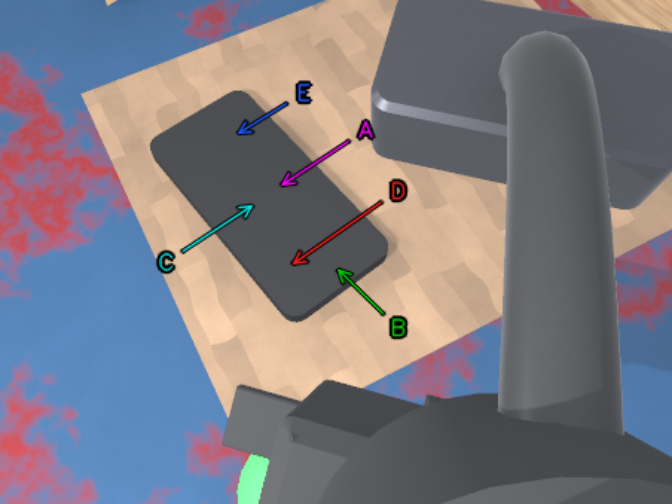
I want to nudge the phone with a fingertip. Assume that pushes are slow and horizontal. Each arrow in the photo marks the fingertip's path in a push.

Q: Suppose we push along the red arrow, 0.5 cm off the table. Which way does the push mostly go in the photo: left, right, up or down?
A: left

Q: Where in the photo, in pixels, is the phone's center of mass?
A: (264, 197)

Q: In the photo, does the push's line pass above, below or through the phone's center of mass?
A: Below it

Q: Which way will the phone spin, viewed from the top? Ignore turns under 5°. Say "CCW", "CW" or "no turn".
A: CW
